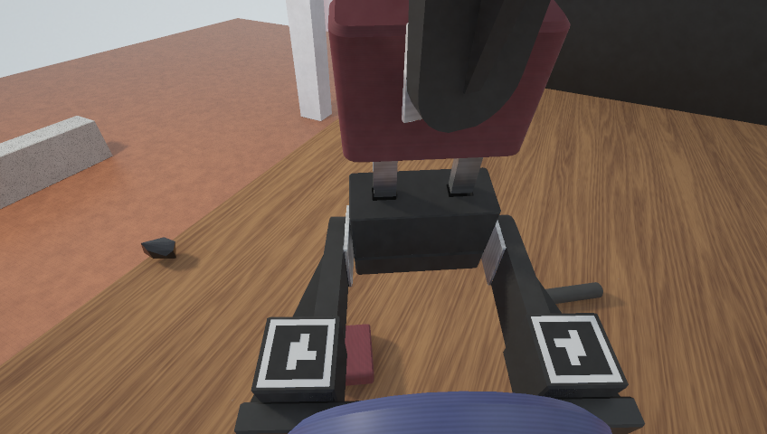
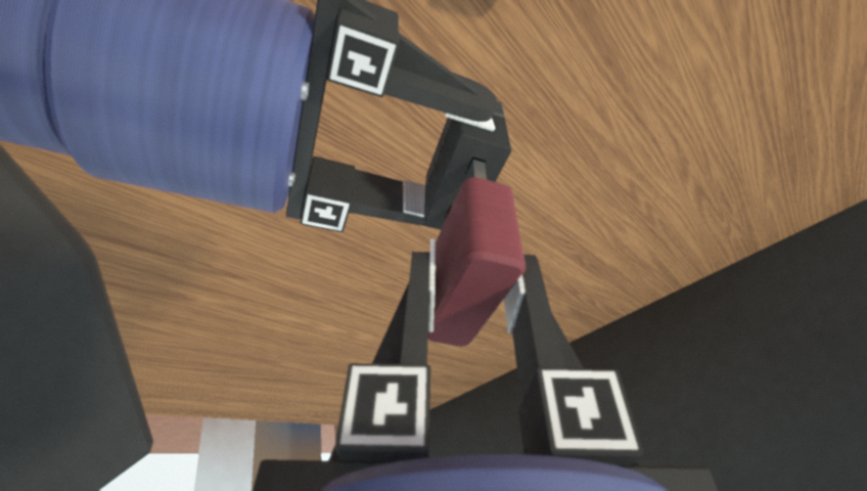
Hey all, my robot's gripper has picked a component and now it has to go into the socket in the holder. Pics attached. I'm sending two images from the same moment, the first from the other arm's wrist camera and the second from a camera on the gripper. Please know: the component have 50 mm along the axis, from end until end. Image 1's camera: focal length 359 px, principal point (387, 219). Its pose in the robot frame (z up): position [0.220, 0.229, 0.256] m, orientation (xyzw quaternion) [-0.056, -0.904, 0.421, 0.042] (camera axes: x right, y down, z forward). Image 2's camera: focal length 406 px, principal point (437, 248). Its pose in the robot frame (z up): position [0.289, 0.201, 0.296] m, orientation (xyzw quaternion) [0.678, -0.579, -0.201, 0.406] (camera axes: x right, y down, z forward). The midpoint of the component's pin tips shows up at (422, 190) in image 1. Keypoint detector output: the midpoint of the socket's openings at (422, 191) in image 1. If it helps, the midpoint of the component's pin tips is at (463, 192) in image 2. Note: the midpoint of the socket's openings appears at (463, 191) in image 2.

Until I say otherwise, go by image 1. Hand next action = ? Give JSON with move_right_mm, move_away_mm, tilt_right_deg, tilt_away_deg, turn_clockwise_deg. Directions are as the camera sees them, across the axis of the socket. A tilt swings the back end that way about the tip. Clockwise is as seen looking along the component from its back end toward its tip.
{"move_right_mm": 0.0, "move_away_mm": 0.0, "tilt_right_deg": 0, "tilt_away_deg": 0, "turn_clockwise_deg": 0}
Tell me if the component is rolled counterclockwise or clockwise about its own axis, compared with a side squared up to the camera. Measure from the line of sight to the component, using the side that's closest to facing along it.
counterclockwise
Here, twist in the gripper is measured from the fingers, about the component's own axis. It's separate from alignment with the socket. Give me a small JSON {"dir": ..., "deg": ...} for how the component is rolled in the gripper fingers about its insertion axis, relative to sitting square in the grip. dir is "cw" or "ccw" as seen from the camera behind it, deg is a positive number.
{"dir": "cw", "deg": 16}
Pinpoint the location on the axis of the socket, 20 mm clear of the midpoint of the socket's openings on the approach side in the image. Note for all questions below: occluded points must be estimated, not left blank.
(429, 137)
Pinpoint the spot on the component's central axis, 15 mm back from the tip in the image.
(427, 152)
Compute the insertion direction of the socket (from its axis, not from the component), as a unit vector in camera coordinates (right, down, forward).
[-0.01, 0.60, 0.80]
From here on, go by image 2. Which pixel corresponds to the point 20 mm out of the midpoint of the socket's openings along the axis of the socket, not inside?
(466, 230)
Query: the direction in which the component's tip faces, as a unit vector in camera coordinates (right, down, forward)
[0.01, -0.73, 0.68]
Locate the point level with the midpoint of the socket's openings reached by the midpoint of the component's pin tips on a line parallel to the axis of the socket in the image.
(463, 191)
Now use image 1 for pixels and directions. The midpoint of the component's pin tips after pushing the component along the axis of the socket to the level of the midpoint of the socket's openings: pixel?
(422, 191)
